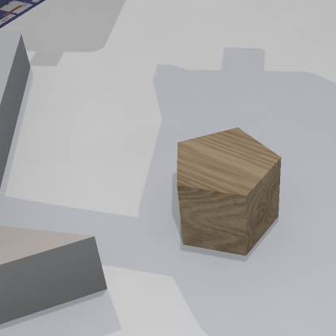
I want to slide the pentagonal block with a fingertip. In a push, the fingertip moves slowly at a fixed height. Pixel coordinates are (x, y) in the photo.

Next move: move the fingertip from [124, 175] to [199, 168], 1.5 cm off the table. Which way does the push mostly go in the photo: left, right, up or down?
right

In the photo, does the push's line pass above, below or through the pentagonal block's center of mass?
Above it

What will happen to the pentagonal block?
It slides, and turns clockwise by about 20° (seen from above).
